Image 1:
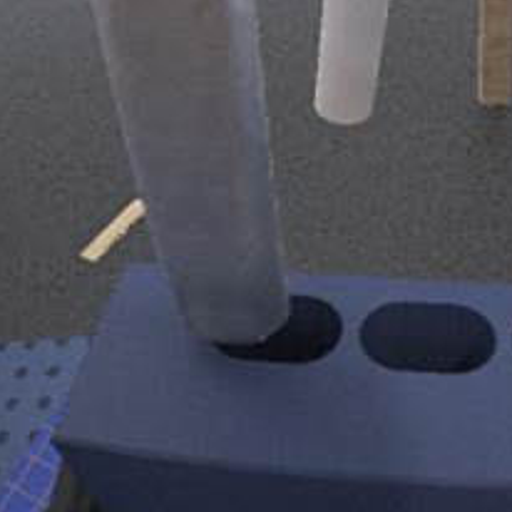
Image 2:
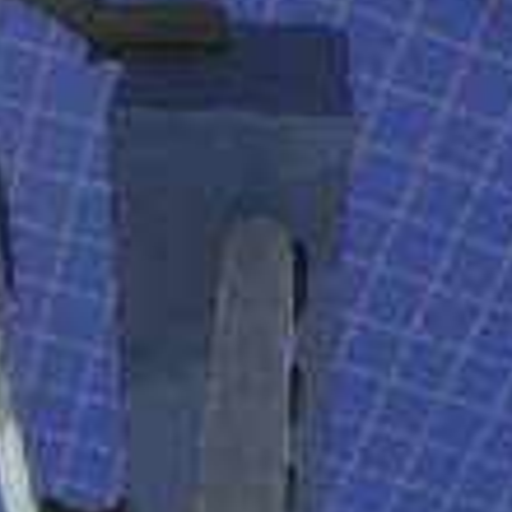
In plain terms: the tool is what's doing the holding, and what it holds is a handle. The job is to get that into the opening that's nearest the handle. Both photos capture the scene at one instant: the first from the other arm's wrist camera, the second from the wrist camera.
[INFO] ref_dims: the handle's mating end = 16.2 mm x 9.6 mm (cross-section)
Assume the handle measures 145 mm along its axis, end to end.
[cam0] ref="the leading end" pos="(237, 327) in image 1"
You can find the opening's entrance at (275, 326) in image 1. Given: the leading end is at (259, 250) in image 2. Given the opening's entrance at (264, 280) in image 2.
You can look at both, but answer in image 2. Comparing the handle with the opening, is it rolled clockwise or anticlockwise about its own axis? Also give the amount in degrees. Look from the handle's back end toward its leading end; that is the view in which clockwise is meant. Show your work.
Across its leading end, its midline runs from (240, 250) to (279, 250)
Matched to the opening, that would run from (240, 249) to (279, 251)
So it's rolled about 2° anticlockwise
So: 2° anticlockwise
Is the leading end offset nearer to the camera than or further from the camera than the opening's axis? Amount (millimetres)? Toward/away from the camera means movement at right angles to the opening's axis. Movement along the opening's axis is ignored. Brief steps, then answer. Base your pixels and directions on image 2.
Image 2: leading end at (259, 250), opening at (264, 280)
Image 1: leading end at (237, 327), opening at (275, 326)
Let g be the gap along the axis, d the offset away from image 2's camera, and s the offset to the right in image 2
s ≈ -1.0 mm
In image 2 it looks -4.5 mm out along the axis: 0.54 g + 0.84 d = -4.5
In image 1 it looks 0.7 mm out along the axis: 0.66 g - 0.24 d + 0.71 s = 0.7
Solving: g = 0.2 mm, d = -5.5 mm
So: 5.5 mm nearer
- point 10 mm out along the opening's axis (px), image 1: (267, 277)
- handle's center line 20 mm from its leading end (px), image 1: (213, 222)
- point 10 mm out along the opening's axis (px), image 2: (263, 317)
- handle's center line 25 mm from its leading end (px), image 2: (253, 347)
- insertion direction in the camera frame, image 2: [0.01, -0.71, 0.70]
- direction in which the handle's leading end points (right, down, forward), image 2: [0.02, -0.71, 0.70]
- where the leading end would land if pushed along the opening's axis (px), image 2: (259, 249)
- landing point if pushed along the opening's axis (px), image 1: (237, 328)
